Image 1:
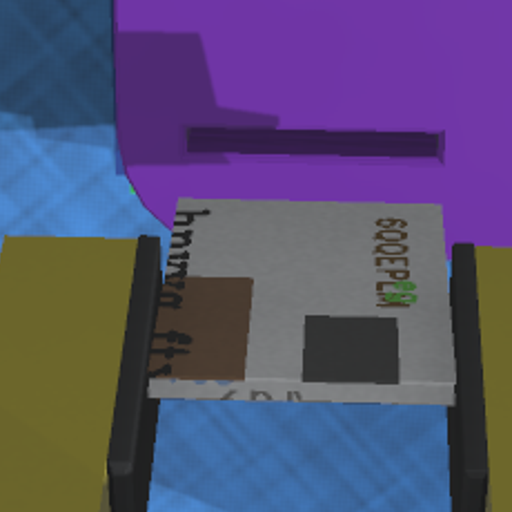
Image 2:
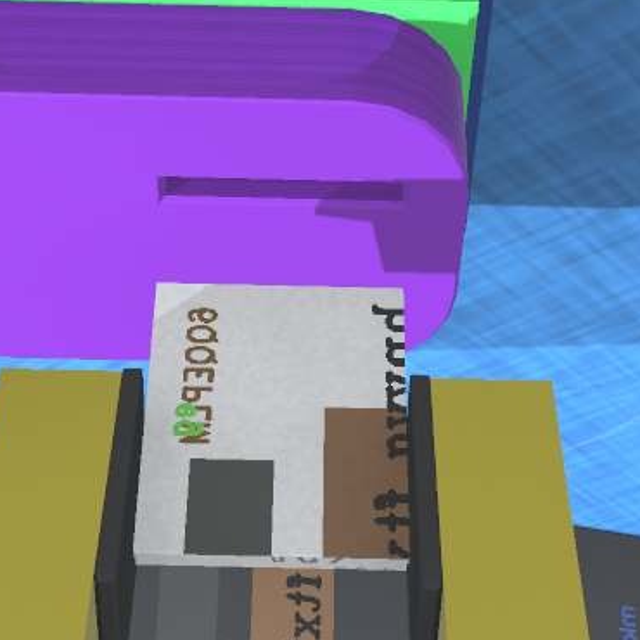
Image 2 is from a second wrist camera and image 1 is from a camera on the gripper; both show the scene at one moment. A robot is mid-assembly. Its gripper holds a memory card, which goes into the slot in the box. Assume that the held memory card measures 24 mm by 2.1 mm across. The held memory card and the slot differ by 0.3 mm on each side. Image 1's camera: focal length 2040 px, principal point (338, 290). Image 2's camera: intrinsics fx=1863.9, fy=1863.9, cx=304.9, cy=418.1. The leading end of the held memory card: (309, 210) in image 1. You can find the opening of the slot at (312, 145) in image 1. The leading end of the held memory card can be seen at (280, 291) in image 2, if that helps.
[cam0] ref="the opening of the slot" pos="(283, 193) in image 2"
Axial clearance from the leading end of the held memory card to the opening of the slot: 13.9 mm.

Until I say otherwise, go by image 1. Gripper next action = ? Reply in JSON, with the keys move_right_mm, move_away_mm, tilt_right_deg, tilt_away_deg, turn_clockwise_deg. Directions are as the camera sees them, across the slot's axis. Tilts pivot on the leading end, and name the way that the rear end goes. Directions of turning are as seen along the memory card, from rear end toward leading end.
{"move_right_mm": 0.0, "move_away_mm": -0.3, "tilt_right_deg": 0, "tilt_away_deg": 0, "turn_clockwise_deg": 0}

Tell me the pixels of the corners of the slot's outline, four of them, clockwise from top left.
(185, 129), (439, 135), (437, 160), (186, 155)

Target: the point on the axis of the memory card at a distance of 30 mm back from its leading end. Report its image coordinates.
(302, 378)

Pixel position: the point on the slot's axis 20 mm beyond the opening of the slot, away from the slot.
(308, 237)

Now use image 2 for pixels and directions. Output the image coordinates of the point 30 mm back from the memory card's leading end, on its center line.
(271, 543)

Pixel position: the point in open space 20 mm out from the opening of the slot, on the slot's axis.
(278, 339)

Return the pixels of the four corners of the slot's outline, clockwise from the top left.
(163, 180), (404, 186), (402, 205), (164, 199)

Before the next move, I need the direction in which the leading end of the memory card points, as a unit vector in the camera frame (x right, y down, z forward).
[0.02, -0.78, 0.63]

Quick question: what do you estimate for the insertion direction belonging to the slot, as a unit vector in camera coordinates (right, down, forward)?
[0.02, -0.78, 0.63]

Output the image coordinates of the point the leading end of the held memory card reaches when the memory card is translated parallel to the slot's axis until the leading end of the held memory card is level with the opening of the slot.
(283, 191)

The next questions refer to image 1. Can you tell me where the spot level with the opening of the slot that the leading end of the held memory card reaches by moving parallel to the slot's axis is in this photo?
(312, 147)
